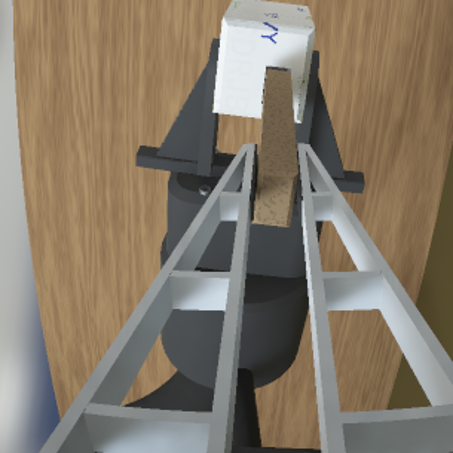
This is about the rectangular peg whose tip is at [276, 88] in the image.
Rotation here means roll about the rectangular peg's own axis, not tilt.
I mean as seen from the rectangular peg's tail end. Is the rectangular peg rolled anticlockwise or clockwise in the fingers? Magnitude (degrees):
7 degrees clockwise

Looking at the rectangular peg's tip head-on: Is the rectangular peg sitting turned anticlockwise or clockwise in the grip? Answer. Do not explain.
Anticlockwise

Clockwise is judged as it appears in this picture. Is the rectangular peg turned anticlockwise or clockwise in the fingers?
Clockwise
